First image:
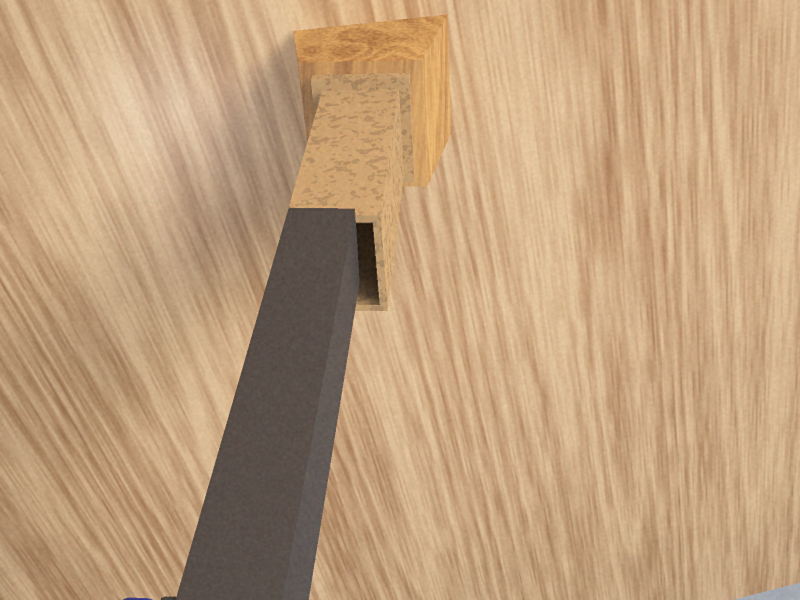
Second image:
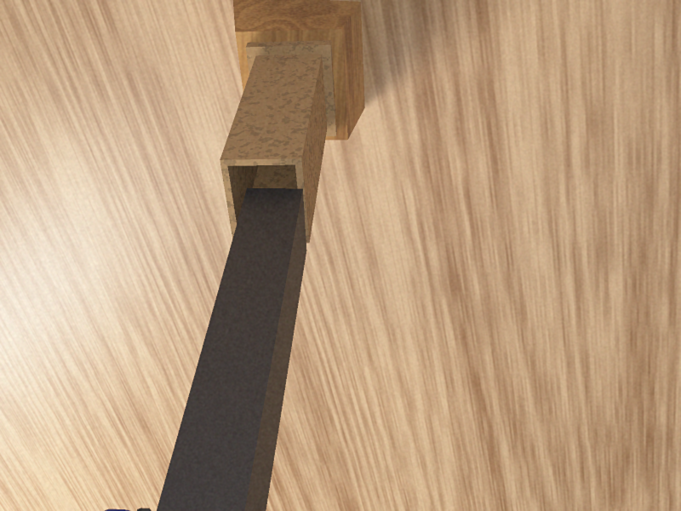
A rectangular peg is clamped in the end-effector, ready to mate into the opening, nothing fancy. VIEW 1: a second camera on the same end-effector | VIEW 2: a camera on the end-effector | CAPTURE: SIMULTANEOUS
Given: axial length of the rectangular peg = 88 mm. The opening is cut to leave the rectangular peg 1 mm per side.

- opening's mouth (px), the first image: (338, 265)
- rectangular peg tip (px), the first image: (325, 246)
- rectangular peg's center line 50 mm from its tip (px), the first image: (271, 490)
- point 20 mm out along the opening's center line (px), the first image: (322, 346)
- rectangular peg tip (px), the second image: (277, 220)
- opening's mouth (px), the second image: (266, 202)
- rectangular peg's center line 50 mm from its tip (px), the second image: (232, 429)
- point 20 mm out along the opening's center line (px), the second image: (249, 270)
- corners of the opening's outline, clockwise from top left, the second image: (227, 165), (295, 164), (302, 237), (238, 238)
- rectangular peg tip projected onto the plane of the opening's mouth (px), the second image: (277, 219)
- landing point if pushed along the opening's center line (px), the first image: (325, 245)

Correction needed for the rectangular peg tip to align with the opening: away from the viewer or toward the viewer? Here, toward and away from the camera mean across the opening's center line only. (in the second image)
toward

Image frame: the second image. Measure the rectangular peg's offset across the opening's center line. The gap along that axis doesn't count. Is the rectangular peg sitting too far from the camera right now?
Yes

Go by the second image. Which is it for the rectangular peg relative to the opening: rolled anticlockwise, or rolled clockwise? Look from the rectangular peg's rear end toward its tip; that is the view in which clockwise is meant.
clockwise

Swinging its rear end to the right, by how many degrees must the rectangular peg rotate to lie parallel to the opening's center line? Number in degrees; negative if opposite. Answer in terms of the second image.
0

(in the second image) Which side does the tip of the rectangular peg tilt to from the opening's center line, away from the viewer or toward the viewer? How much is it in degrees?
0°

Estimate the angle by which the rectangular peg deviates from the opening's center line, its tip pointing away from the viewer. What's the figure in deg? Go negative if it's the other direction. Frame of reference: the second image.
0
